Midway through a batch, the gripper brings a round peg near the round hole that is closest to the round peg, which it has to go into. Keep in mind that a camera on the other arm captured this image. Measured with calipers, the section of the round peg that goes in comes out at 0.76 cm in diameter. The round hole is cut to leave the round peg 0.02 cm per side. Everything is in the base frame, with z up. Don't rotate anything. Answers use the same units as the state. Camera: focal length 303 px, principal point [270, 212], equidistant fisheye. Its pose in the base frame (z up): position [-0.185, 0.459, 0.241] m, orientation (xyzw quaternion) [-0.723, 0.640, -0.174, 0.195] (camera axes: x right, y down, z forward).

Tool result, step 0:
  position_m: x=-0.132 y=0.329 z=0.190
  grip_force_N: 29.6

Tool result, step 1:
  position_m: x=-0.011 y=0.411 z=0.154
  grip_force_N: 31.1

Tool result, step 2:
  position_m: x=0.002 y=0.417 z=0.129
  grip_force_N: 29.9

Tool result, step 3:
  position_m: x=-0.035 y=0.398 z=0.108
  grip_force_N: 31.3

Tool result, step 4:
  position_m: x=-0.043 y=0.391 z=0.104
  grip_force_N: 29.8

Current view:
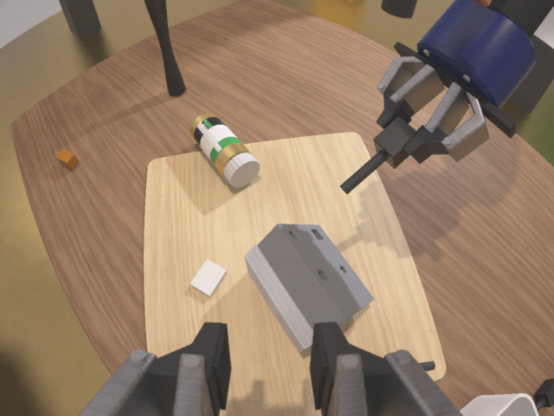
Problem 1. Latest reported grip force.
29.8 N
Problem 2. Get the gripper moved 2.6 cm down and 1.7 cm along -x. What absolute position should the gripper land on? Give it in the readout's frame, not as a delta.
x=-0.060 y=0.391 z=0.078
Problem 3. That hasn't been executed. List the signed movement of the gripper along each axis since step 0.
x=0.089 y=0.062 z=-0.086
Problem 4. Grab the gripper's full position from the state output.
x=-0.043 y=0.391 z=0.104
